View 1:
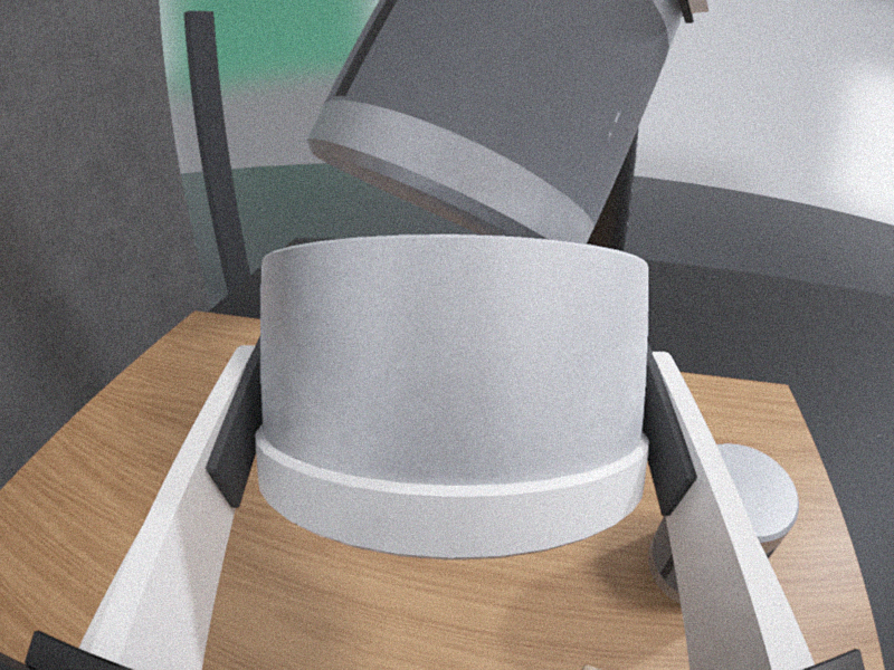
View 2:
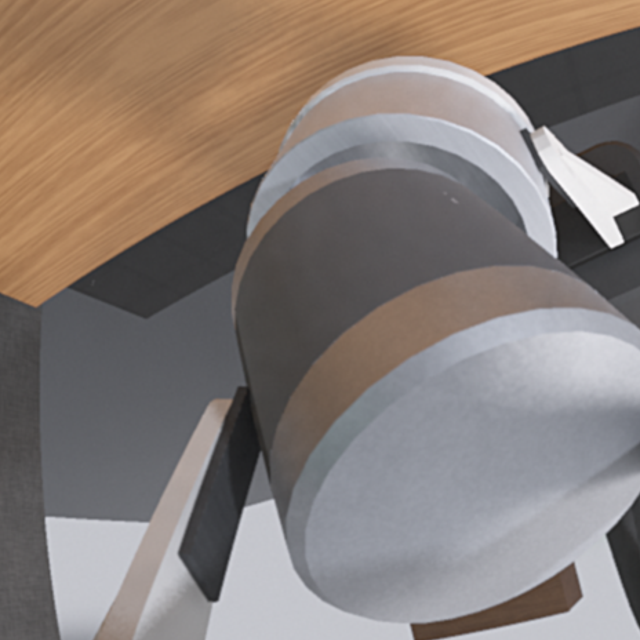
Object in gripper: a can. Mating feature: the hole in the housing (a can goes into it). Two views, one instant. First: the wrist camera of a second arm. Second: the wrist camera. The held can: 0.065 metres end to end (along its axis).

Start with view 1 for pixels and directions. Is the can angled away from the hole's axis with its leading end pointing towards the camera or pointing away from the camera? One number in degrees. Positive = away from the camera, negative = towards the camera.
8.9
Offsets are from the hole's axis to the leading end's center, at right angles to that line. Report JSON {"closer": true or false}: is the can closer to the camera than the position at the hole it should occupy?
{"closer": false}
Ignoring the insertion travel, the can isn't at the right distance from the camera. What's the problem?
It's too far from the camera.
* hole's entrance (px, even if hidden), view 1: (454, 265)
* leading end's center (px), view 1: (438, 209)
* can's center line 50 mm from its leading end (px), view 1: (533, 14)
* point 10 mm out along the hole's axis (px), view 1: (455, 216)
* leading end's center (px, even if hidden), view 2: (369, 289)
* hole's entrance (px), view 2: (398, 262)
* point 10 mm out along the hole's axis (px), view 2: (394, 287)
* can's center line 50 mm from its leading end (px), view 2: (461, 437)
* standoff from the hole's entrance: 12.3 mm
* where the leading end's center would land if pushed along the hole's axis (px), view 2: (376, 257)
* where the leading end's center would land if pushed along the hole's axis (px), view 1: (437, 267)
